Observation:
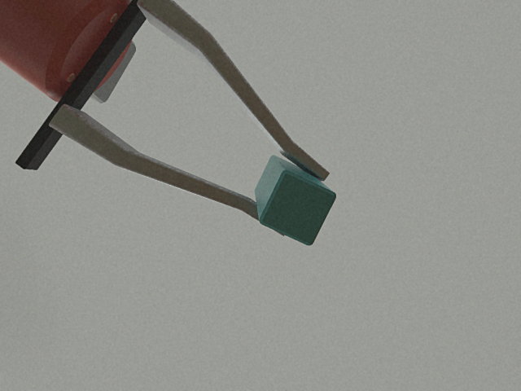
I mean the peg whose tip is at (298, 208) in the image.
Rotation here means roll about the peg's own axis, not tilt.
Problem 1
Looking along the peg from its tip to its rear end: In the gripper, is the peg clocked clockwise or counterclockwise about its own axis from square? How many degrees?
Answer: Counterclockwise, 11°
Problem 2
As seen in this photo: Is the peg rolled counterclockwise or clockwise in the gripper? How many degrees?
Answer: Counterclockwise, 11°
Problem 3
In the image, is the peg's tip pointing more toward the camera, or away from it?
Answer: Toward
